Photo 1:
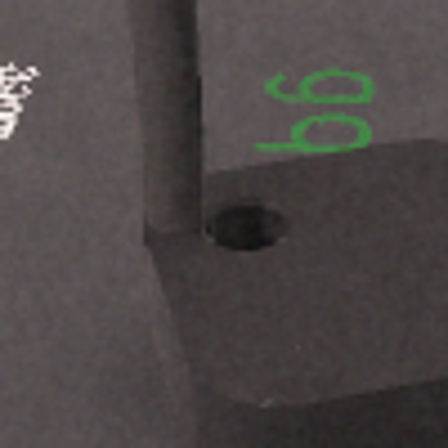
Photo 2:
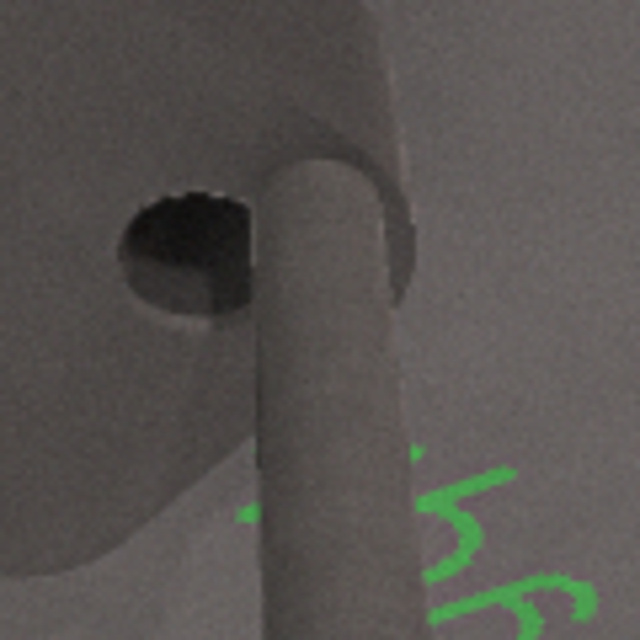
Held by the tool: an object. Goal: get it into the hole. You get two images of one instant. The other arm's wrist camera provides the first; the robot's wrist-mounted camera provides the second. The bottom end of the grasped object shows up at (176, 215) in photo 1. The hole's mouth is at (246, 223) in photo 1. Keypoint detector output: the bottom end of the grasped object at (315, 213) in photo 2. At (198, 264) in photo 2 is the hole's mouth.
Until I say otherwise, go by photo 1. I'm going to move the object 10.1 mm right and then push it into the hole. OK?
Yes. It's already straight, so go ahead.
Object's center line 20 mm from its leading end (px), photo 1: (168, 94)
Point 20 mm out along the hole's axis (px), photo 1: (243, 103)
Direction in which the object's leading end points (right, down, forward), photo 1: [0.06, 0.77, 0.64]
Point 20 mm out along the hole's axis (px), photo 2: (196, 465)
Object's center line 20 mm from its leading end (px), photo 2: (330, 418)
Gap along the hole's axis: 1.8 mm
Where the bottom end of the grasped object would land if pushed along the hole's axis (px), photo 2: (314, 197)
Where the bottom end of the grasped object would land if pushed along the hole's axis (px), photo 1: (177, 225)
